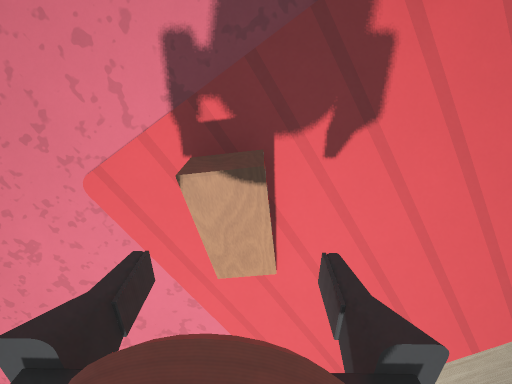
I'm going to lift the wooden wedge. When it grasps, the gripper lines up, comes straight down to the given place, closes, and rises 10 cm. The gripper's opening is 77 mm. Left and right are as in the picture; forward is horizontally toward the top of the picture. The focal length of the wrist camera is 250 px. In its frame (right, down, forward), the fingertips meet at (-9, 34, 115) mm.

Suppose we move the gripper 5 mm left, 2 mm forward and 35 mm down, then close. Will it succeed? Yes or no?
No

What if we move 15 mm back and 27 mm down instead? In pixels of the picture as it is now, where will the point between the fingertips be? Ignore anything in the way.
(240, 255)

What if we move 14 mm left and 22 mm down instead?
(214, 238)

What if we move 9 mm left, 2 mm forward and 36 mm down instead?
(226, 221)
